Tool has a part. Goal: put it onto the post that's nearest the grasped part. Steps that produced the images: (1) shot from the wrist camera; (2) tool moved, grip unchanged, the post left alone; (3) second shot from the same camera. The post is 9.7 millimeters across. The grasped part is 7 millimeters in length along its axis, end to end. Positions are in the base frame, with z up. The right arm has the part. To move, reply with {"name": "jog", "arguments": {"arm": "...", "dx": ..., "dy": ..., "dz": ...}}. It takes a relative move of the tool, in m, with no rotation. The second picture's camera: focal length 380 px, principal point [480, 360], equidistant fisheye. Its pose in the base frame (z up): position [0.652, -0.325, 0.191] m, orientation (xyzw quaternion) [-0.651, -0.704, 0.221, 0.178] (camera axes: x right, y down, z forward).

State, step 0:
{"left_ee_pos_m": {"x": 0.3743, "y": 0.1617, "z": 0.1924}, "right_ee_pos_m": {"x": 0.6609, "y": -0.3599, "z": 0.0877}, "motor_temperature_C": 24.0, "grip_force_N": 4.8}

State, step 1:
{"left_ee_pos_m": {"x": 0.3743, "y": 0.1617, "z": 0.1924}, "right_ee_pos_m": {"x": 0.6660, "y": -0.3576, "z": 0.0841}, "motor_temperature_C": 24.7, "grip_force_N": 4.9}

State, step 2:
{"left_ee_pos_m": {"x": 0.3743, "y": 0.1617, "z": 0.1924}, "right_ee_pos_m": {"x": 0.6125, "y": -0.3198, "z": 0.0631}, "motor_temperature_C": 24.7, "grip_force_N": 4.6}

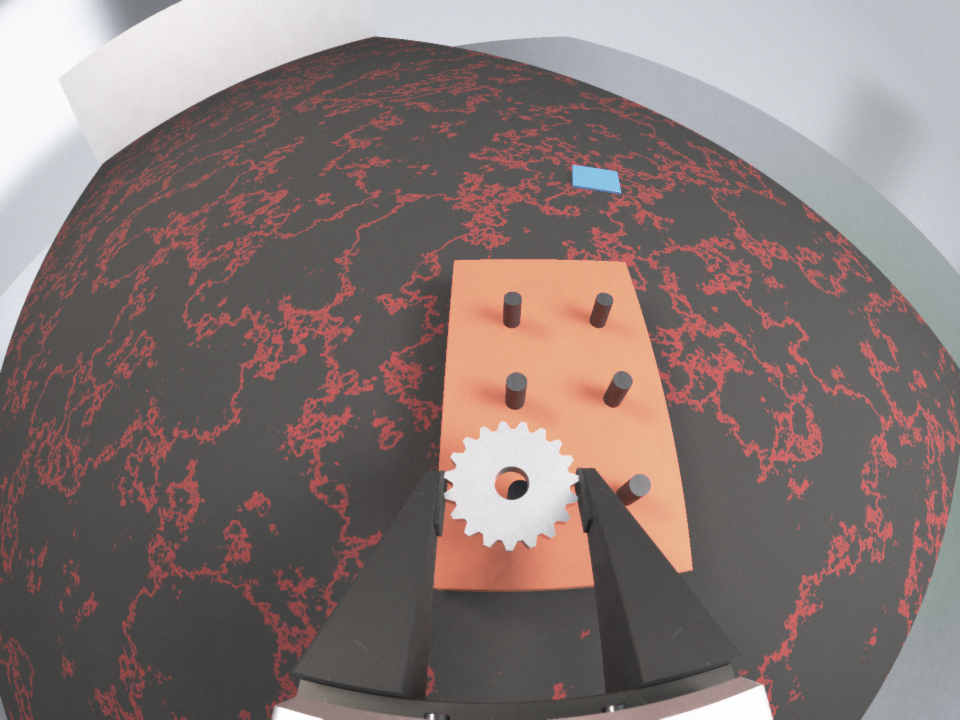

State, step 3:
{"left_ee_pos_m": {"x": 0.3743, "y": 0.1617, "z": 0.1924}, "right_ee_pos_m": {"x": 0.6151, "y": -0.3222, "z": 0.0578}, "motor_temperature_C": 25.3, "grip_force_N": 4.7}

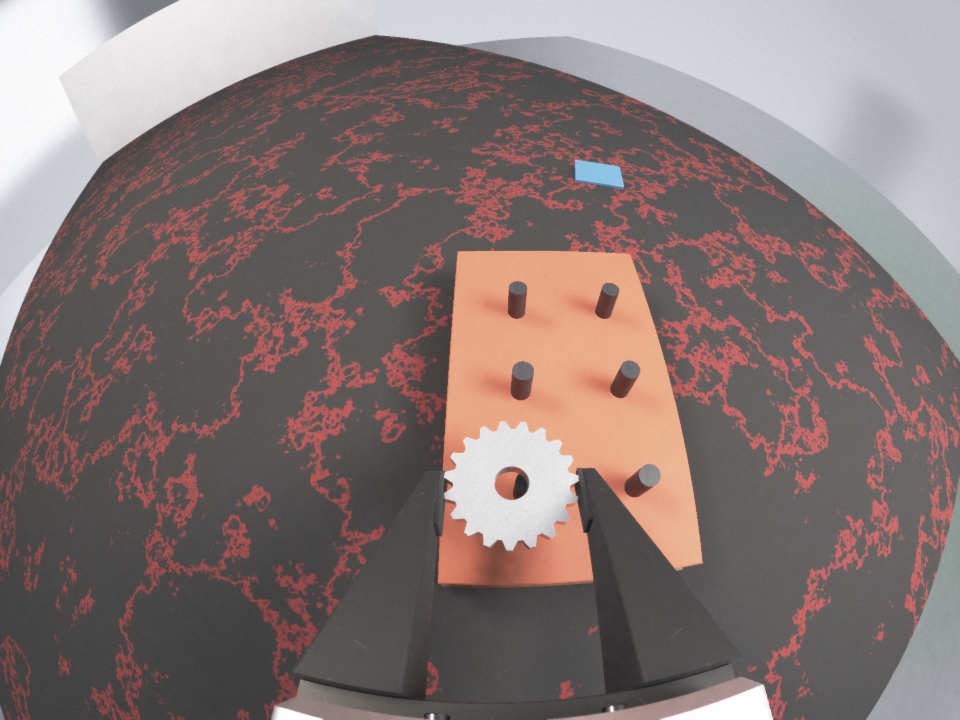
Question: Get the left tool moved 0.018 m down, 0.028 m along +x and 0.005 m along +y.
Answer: {"name": "jog", "arguments": {"arm": "left", "dx": 0.0280, "dy": 0.0050, "dz": -0.0180}}
